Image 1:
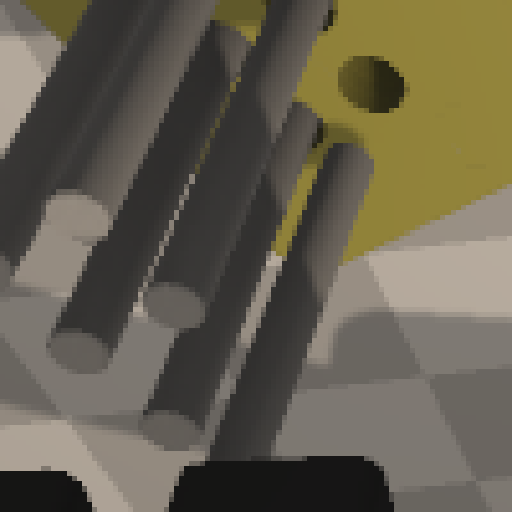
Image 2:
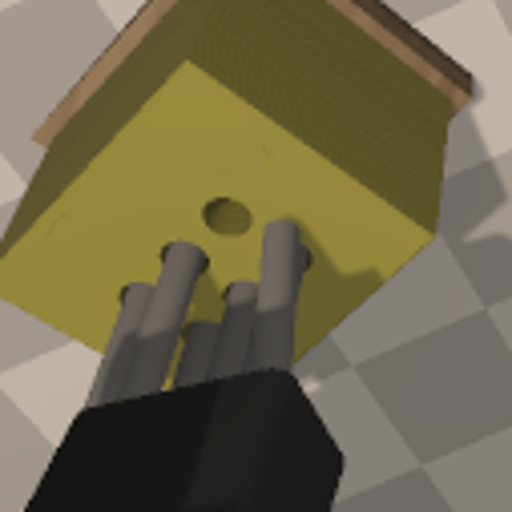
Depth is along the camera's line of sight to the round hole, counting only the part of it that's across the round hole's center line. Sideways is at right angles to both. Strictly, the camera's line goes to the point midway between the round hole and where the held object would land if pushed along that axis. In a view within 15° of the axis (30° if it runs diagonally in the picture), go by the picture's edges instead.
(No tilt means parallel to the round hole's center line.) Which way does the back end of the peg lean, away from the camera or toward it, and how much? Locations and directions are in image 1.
Away from the camera, 5.7 degrees.
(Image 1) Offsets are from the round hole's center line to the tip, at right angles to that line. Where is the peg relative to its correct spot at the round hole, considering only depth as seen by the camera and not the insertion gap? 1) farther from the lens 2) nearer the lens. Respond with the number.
1
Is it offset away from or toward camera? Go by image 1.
Away
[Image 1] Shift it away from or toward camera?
Toward
